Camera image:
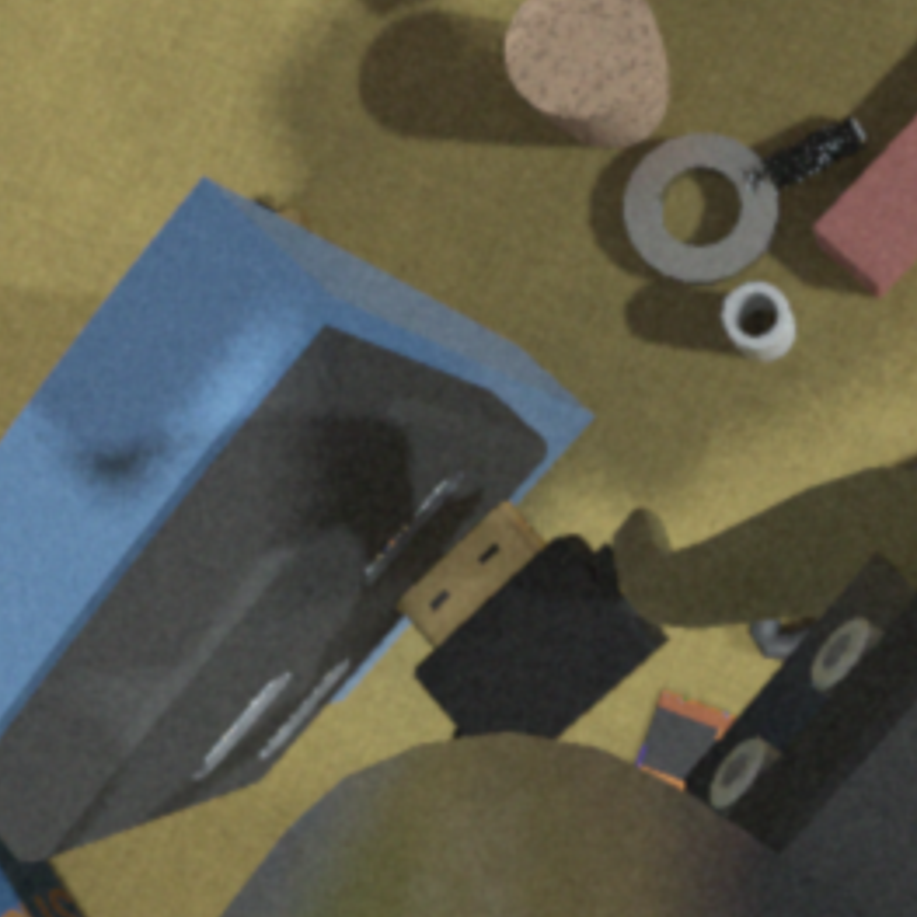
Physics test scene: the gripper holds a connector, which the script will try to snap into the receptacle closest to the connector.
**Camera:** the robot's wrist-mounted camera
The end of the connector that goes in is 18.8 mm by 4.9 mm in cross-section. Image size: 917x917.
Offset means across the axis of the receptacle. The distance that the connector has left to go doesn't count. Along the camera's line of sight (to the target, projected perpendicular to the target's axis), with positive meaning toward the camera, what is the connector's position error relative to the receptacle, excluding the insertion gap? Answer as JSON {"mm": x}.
{"mm": 3}

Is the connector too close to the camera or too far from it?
Too close

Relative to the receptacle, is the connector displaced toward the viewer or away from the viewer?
Toward the viewer

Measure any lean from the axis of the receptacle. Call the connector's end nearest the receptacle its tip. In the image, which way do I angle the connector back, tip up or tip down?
Tip down

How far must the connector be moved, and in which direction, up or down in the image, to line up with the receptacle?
2 mm down
